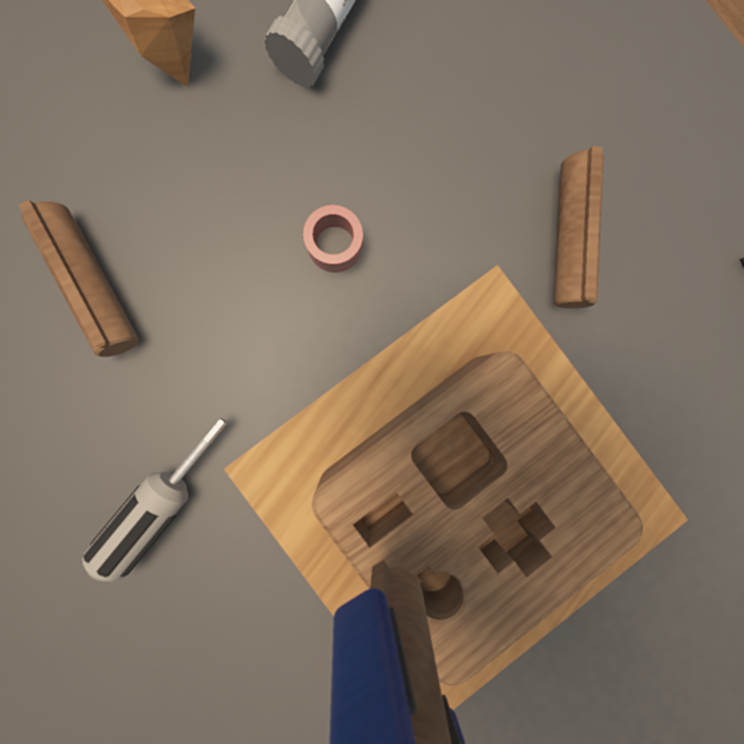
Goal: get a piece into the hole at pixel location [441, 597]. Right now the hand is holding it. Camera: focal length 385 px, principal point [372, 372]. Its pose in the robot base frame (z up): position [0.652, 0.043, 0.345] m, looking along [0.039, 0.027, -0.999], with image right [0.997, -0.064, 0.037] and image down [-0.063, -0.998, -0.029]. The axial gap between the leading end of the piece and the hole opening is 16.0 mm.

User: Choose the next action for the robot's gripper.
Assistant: Tilt the piece's tail end 3° right and 5° farther from the camera, pivoting on its tip. Turn it 7° counterclockwise, as seen from its tail end. Move the piece 13.8 mm right and 14.8 mm farther from the camera. Then push it straight in.

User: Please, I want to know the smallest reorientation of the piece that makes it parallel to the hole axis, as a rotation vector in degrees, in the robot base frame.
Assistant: [4, 4, 0]

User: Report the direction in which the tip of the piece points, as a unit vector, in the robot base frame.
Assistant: [0.07, -0.07, -1.00]

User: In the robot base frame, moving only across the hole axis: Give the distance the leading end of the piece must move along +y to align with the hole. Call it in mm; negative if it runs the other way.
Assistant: -11.4

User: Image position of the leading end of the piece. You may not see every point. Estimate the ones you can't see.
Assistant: [395, 593]

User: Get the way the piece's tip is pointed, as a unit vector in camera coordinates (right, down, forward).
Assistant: [0.04, 0.09, 1.00]

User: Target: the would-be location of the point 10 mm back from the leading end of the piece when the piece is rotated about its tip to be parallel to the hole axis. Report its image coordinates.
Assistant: [399, 612]

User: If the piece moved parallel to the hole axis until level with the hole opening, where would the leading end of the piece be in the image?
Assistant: [391, 568]
